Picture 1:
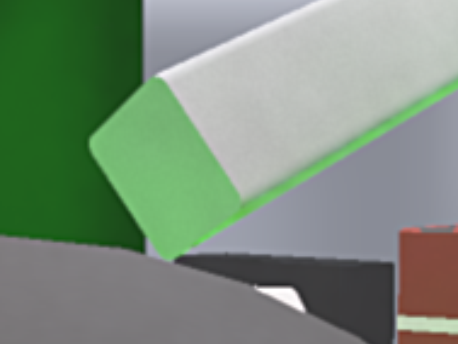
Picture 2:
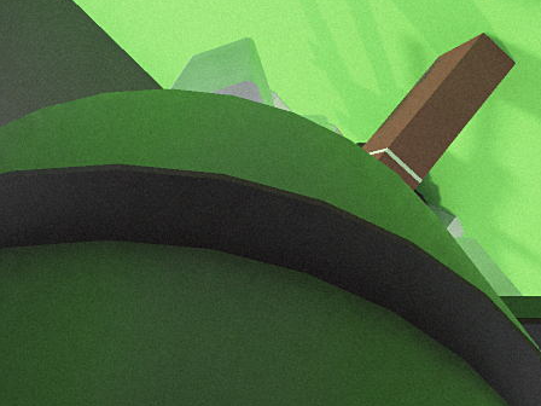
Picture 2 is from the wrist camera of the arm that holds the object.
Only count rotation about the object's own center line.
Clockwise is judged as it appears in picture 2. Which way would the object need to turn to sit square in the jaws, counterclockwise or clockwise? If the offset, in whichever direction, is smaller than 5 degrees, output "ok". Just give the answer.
Clockwise

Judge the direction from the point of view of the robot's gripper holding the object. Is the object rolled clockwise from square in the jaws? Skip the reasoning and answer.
No

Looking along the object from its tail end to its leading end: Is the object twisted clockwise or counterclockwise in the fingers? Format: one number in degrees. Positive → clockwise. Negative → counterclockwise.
-19.8

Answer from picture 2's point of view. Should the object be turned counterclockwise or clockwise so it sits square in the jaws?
Clockwise
